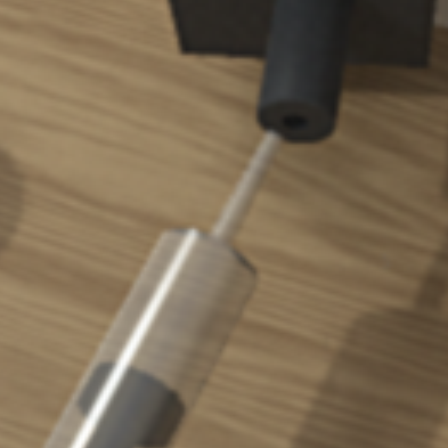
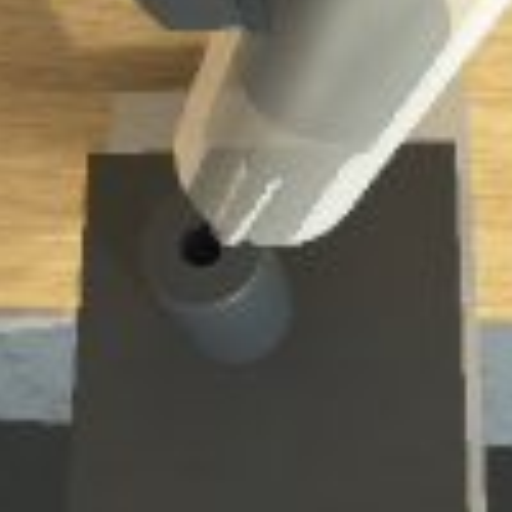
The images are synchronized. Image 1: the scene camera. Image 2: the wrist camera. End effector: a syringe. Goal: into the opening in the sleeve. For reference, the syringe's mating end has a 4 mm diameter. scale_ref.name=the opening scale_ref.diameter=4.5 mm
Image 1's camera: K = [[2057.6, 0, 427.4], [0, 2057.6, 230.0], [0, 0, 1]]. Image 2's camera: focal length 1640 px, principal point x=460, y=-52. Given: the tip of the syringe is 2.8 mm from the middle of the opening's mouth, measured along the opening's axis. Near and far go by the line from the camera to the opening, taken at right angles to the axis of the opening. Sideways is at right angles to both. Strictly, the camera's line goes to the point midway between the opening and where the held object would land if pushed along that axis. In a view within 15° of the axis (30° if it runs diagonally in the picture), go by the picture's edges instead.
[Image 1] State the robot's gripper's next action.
Tilt the syringe's tail end 16.3° right and 3.2° toward the camera, pivoting on its tip. Move the syringe 2.8 mm right and 1.2 mm toward the camera. Then push it straight in.
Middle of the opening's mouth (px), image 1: x=295, y=122
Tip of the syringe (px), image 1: x=275, y=138
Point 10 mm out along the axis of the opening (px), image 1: x=287, y=173
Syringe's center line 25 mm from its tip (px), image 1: x=209, y=261
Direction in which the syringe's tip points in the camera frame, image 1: [0.38, -0.80, 0.47]
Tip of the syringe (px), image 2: x=227, y=229
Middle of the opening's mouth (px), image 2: x=201, y=245
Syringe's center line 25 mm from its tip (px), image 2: x=272, y=150
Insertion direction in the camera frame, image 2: [0.01, 0.43, 0.90]
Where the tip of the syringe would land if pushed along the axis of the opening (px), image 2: x=231, y=237
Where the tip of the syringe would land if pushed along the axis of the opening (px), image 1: x=277, y=124
